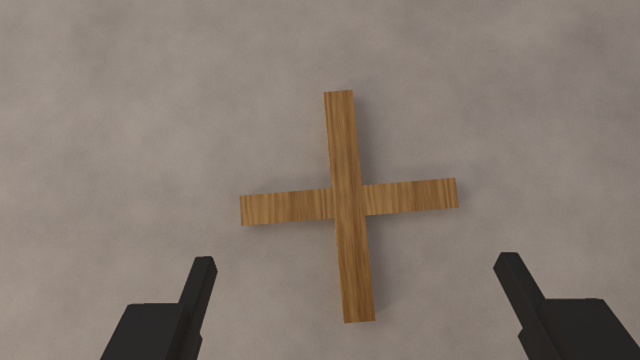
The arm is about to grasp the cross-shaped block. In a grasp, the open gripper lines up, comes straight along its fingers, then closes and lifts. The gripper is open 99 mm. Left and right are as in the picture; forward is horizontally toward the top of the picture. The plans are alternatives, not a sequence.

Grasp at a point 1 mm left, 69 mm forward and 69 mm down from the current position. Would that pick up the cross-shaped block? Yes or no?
Yes

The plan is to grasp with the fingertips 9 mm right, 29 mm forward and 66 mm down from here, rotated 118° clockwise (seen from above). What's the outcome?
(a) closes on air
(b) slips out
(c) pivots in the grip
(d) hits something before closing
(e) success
b

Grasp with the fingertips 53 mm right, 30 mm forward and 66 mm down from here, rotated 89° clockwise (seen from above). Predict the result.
It's held firmly, and lifts cleanly.
